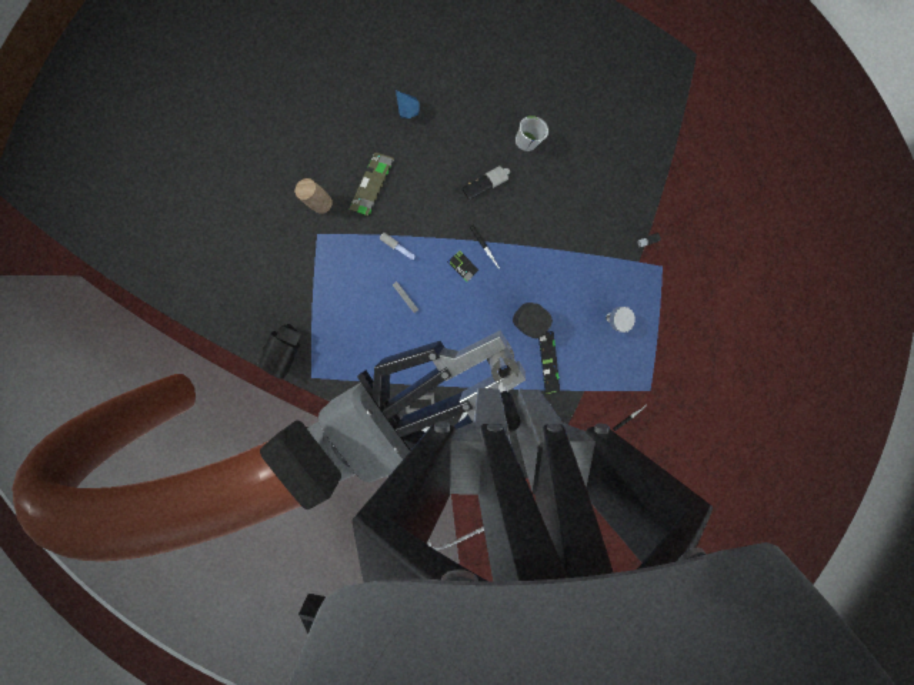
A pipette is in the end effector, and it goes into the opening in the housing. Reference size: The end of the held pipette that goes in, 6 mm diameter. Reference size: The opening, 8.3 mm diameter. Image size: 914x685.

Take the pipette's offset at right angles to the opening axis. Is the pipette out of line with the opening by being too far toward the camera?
No

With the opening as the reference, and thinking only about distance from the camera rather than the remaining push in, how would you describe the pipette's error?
Further from the camera than the target

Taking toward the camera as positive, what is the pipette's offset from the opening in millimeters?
-2 mm

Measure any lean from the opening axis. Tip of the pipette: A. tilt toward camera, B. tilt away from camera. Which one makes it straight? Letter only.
A

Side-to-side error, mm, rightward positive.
-4 mm
